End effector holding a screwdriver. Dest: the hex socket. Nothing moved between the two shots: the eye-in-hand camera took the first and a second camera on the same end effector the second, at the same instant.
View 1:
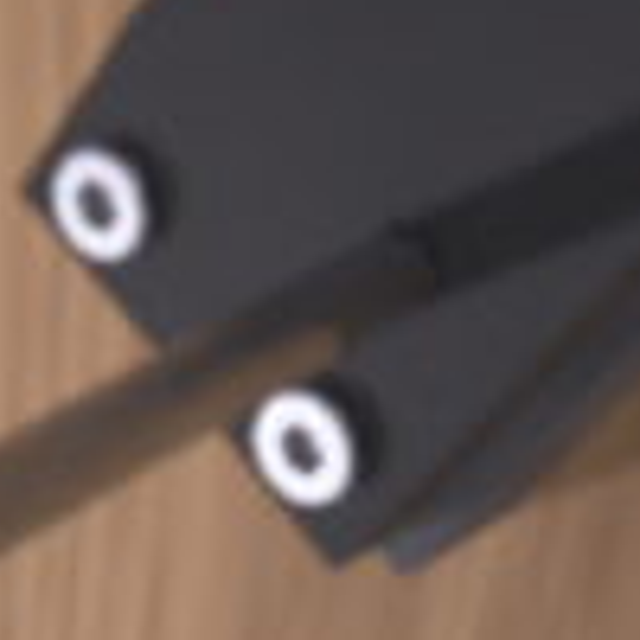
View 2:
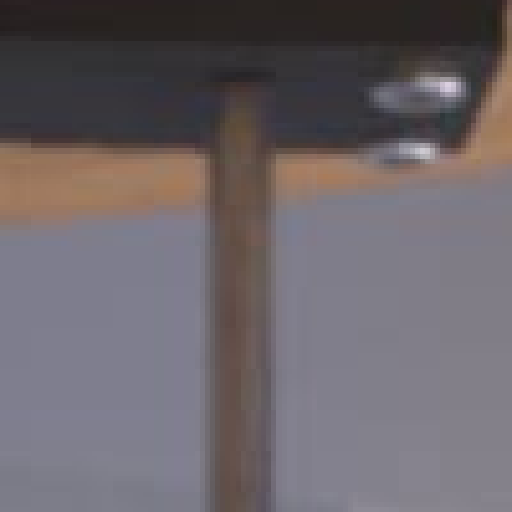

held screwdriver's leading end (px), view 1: [405, 268]
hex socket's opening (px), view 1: [404, 265]
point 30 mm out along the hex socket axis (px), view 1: [25, 437]
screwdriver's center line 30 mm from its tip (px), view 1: [45, 471]
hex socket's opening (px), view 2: [242, 81]
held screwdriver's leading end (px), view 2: [241, 83]
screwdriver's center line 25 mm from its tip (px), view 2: [240, 442]
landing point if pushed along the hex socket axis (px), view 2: [241, 80]
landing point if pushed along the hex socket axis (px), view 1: [407, 267]

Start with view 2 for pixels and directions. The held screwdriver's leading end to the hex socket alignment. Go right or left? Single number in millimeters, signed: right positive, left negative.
0.1

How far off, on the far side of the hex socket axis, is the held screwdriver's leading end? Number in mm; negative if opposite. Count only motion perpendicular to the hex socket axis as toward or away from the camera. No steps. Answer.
-0.2

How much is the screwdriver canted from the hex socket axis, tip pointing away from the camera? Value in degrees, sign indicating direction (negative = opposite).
3

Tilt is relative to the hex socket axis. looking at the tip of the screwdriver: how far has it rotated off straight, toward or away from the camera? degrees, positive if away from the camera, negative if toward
+3°

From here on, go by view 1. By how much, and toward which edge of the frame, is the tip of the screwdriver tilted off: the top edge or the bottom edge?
3° toward the top edge

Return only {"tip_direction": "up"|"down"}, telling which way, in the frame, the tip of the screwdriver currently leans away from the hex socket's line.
{"tip_direction": "up"}
